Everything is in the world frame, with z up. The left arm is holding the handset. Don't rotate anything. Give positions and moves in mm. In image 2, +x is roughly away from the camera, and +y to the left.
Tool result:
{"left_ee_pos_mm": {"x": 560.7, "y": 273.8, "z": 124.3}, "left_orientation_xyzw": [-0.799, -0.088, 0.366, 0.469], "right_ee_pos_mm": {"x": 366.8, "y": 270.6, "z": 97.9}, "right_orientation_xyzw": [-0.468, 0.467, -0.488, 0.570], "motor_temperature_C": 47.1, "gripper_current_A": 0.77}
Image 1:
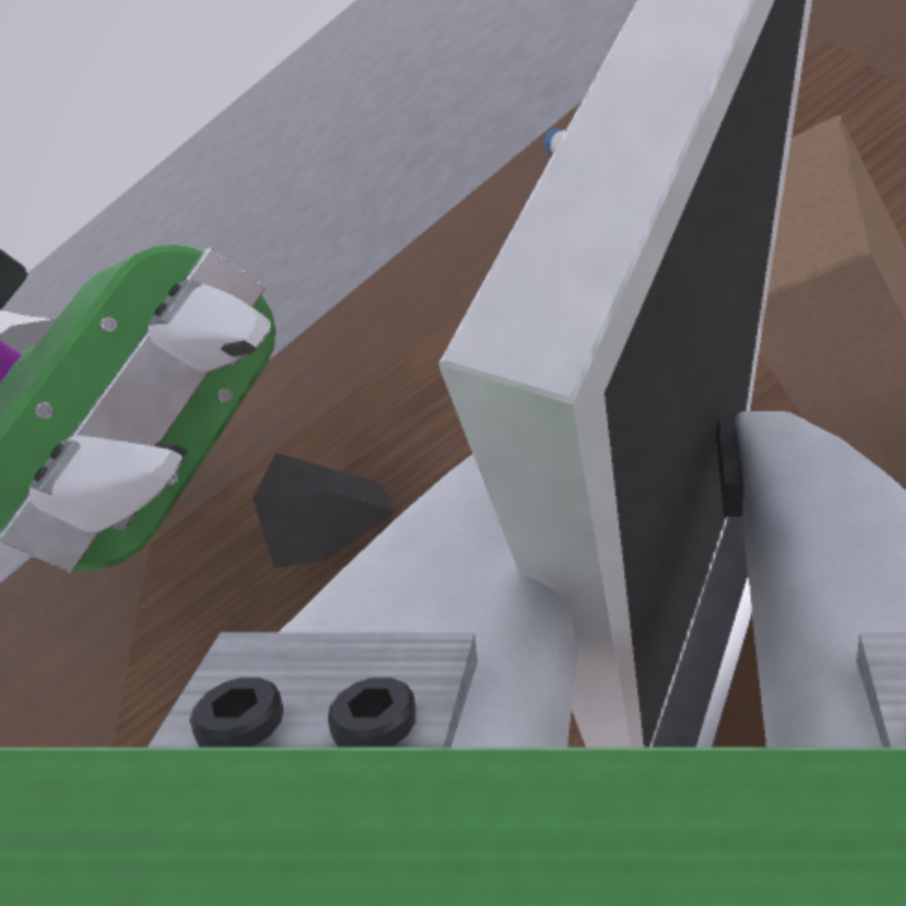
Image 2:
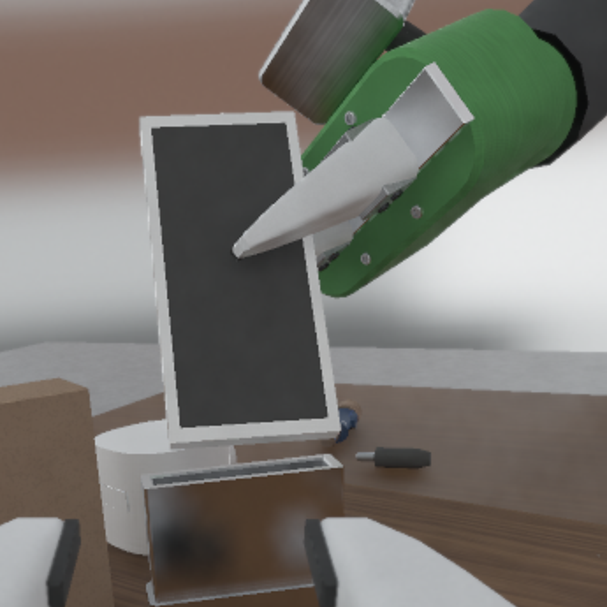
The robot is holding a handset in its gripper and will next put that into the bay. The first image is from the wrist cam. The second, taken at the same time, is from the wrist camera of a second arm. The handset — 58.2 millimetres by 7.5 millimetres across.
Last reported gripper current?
0.77 A
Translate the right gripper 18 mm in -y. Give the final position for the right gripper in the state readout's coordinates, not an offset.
{"x": 366.8, "y": 252.6, "z": 97.9}
